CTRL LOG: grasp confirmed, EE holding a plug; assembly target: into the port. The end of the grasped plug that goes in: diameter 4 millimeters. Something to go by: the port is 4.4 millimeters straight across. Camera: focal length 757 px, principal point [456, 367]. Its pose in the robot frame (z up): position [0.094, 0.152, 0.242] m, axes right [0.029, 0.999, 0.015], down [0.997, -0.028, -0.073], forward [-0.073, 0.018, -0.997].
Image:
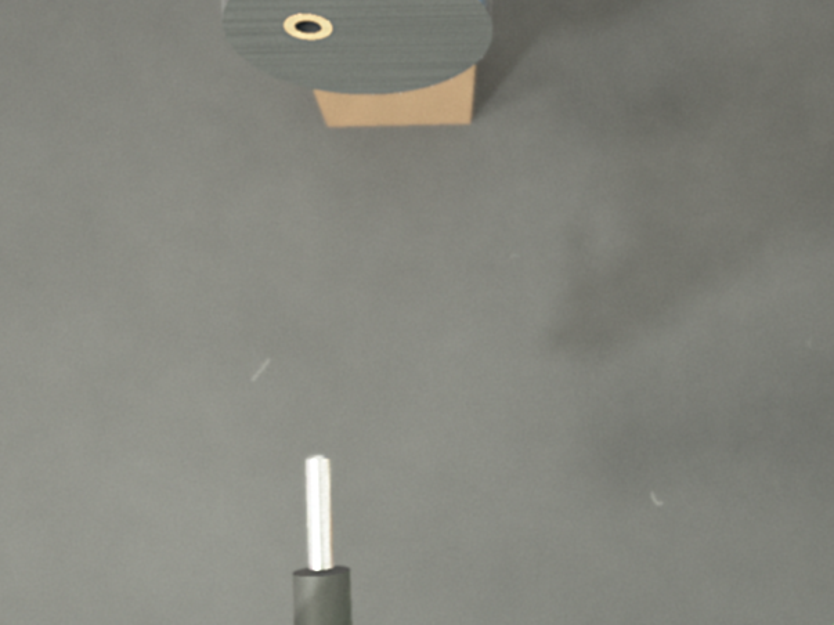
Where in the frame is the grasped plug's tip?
[318, 455]
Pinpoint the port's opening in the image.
[308, 27]
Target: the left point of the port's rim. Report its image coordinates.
[294, 26]
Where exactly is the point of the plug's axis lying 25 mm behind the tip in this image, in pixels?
[322, 616]
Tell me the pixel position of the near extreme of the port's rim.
[308, 19]
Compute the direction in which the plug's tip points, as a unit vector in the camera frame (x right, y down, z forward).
[-0.04, -1.00, 0.07]
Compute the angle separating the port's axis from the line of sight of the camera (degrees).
62°
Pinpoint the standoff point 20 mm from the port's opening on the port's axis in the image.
[310, 148]
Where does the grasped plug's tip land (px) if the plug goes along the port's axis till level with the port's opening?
[311, 35]
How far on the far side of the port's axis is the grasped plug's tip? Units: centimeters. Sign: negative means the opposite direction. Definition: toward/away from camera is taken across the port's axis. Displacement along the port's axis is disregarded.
0.3
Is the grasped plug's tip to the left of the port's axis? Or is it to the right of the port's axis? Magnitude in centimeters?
Right, 0.1 cm
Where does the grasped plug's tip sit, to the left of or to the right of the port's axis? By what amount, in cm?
Right, 0.1 cm
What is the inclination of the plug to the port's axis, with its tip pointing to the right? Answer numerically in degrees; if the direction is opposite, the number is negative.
-1
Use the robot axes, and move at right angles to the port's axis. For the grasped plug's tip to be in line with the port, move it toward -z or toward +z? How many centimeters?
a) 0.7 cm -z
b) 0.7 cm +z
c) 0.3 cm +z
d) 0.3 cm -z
c
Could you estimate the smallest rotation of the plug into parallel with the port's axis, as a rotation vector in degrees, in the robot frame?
[0, 0, -1]
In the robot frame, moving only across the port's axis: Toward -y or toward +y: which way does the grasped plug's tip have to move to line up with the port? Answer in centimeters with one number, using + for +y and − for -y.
0.0
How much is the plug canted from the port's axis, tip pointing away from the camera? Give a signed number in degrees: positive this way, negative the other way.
0
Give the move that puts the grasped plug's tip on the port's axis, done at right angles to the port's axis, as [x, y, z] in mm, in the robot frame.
[0.0, -0.1, 2.6]
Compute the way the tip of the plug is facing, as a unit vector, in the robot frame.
[-1.00, -0.01, 0.00]
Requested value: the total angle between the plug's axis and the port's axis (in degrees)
1°
